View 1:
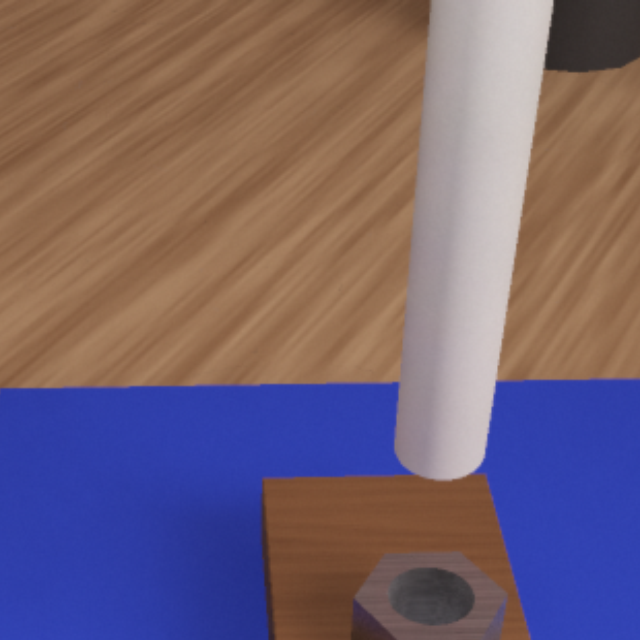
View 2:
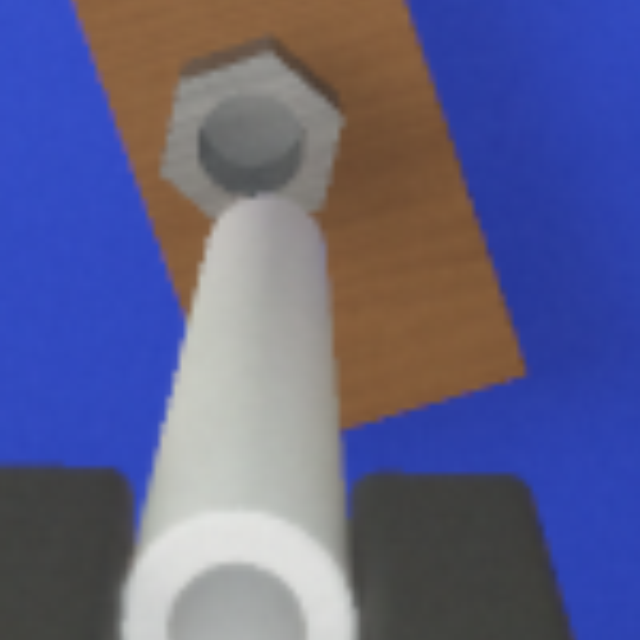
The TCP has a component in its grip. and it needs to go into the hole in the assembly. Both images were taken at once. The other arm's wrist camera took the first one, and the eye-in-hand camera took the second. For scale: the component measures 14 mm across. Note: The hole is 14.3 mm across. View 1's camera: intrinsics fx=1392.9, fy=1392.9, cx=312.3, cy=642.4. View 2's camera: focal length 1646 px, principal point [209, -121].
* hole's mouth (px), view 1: [431, 595]
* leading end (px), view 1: [439, 448]
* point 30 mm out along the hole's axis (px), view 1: [448, 444]
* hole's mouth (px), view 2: [251, 144]
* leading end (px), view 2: [266, 255]
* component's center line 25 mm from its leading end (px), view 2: [262, 312]
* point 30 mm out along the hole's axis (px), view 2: [249, 223]
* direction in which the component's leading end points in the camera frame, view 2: [0.05, 0.00, 1.00]
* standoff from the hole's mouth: 25.1 mm
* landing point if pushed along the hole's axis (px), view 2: [266, 186]
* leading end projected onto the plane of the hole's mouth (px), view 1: [425, 571]

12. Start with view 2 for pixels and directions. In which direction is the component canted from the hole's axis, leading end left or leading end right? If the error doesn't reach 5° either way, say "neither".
neither

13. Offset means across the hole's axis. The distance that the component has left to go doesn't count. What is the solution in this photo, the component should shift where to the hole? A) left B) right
A

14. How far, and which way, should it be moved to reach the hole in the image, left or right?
2.0 mm left

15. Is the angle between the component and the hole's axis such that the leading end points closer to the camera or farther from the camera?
farther

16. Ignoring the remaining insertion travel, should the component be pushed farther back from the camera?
No.

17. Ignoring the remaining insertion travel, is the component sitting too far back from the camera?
Yes.

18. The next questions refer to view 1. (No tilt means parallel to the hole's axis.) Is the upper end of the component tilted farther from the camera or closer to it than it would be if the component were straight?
closer

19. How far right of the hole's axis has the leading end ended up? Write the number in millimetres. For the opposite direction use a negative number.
-1.3
